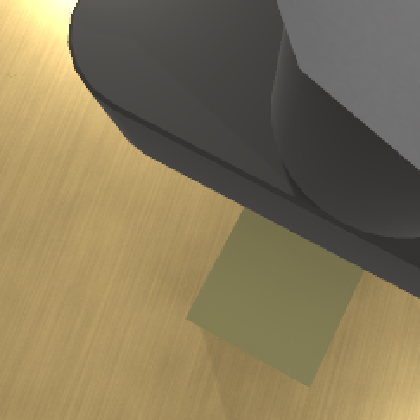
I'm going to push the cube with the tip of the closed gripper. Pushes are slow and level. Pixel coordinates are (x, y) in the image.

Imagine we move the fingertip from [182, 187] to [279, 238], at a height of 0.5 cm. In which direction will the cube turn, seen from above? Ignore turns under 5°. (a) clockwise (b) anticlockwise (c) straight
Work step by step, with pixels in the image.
In the image, it goes mostly right.
The center of mass is at [274, 287].
The push's line passes above the center of mass.
Pushing right, above the center of mass, turns it clockwise.
Answer: a
